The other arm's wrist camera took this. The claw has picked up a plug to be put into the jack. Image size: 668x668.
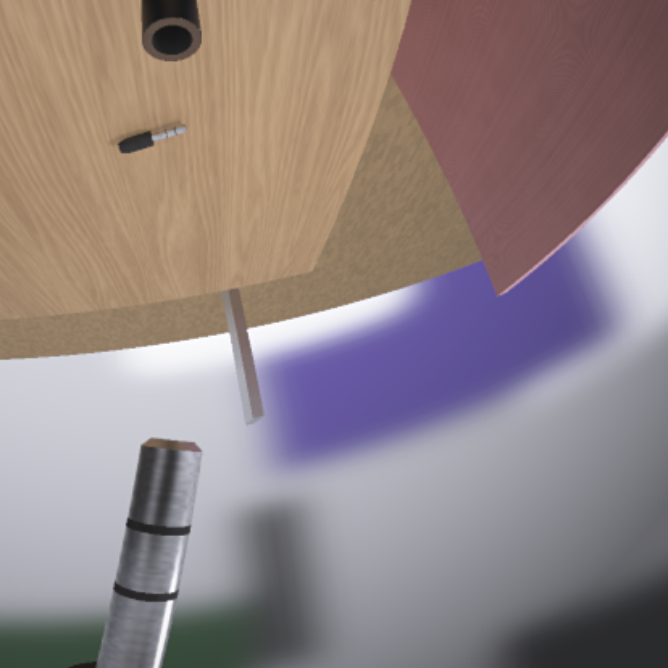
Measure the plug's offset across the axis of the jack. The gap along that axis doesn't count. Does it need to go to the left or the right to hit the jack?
right
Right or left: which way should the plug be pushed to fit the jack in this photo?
It should be pushed to the right.
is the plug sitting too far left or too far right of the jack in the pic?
too far left
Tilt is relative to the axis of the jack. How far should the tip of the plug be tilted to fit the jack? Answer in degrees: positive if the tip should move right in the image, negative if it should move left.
-8°
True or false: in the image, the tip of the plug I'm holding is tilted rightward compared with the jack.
True
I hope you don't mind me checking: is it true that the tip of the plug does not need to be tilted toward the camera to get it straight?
Yes
